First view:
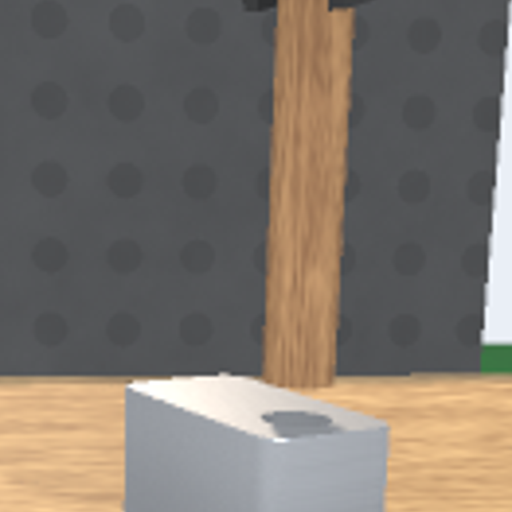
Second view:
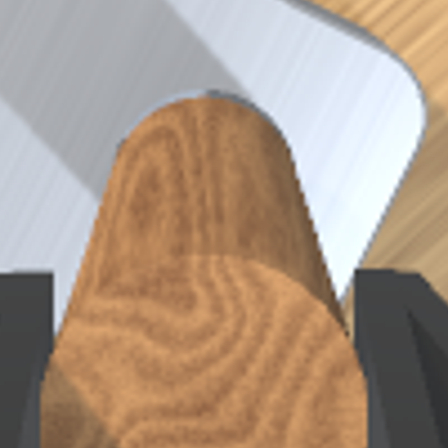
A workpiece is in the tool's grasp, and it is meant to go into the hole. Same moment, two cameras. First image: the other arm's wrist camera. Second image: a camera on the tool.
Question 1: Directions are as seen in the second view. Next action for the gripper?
It's lined up and straight, so push it straight in.
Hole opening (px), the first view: x=296, y=418
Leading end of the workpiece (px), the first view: x=298, y=382
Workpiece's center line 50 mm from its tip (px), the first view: x=308, y=172
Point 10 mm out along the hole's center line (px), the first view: x=298, y=378
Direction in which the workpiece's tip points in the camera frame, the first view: [-0.03, 0.96, 0.26]
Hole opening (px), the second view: x=204, y=182
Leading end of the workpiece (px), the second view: x=204, y=191
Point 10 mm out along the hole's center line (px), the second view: x=204, y=194
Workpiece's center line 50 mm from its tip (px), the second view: x=204, y=274
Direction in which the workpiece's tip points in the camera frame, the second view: [-0.03, 0.03, 1.00]
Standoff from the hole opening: 9 mm
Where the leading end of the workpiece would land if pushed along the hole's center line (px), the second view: x=204, y=180
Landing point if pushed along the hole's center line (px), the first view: x=296, y=418
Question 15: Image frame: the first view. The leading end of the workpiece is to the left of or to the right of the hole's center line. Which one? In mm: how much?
0 mm
